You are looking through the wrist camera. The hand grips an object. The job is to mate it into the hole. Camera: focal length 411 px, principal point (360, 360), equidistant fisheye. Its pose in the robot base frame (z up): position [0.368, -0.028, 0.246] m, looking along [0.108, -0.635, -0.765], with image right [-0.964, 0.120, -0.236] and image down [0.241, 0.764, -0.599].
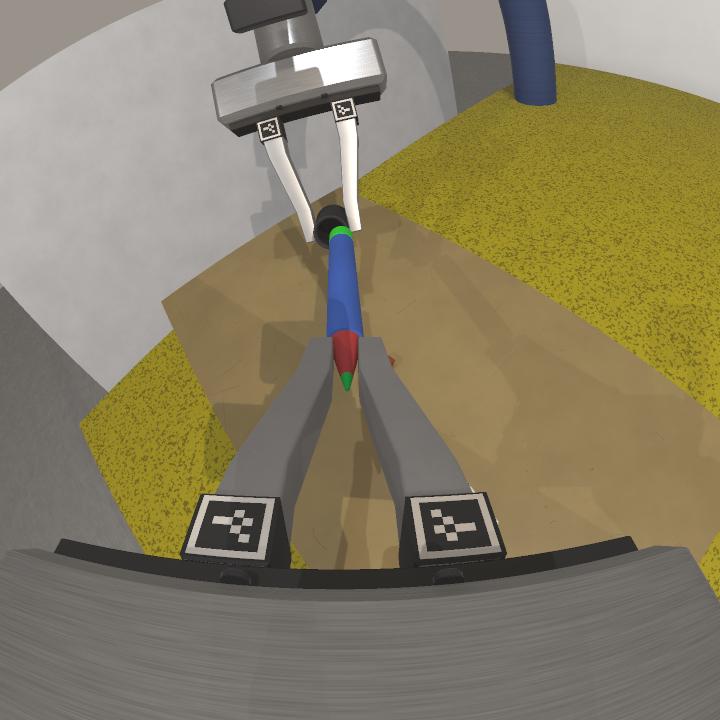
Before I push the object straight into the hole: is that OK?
Not yet. Swing the object's back end 8° toward the top of the picture, pivoting on its leading end. Move the object 7.2 mm to the left. Then guide it straight in.
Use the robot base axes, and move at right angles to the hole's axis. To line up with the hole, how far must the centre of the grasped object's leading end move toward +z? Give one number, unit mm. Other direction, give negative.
2.0
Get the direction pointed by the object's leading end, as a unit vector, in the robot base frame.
[-0.01, -0.97, -0.23]
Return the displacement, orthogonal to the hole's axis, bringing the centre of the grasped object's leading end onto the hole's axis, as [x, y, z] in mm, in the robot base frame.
[6.8, -0.8, 2.0]
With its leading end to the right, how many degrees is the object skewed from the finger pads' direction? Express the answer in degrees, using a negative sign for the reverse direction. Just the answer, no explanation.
-2
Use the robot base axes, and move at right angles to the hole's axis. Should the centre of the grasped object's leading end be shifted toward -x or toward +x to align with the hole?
+x
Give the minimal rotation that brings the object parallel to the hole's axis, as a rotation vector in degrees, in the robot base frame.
[9, 0, 0]
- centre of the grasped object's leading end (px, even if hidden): (341, 236)
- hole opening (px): (330, 232)
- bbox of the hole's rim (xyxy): [317, 219, 344, 245]
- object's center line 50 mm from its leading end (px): (342, 268)
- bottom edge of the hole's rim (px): (331, 245)
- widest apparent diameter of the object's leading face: 20 px
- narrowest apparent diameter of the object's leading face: 18 px
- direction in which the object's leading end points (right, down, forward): [-0.05, -0.61, 0.79]
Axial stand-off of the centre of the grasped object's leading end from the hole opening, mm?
Hard to tell from nearly end-on: probably 0 to 20 mm. A side view would settle it.
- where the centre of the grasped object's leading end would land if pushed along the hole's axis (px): (341, 232)
